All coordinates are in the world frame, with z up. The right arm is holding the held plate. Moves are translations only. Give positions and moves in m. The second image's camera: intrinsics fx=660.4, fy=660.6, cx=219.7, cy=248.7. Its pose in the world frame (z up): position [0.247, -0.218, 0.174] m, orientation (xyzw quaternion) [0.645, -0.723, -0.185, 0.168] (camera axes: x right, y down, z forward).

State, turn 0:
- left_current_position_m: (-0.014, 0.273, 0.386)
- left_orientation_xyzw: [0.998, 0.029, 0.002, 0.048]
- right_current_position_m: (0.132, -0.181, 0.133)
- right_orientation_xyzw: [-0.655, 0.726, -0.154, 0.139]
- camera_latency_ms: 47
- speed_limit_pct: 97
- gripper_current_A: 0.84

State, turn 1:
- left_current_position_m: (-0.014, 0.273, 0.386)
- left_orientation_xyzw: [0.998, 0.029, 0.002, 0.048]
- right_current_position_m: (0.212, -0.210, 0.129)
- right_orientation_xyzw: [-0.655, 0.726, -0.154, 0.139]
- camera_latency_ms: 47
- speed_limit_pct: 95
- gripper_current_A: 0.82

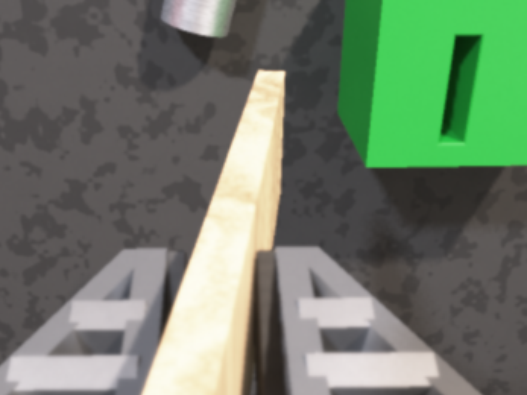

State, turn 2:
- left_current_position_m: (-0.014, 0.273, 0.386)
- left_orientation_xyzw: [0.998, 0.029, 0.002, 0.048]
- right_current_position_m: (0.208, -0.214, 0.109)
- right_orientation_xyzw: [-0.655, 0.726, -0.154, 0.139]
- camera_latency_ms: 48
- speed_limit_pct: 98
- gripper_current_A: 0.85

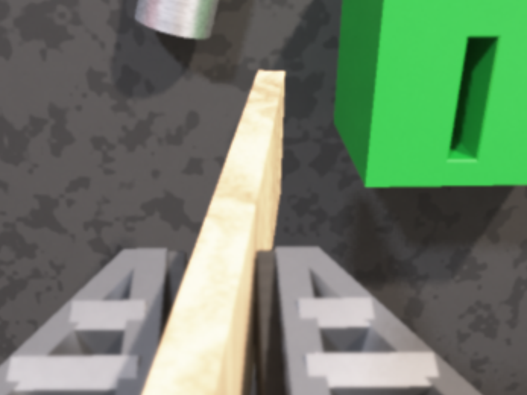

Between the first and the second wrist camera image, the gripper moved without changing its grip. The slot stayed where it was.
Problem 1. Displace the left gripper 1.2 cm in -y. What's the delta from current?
(0.000, -0.012, 0.000)
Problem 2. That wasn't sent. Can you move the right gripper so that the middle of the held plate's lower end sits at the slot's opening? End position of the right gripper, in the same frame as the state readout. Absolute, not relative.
(0.206, -0.255, 0.098)
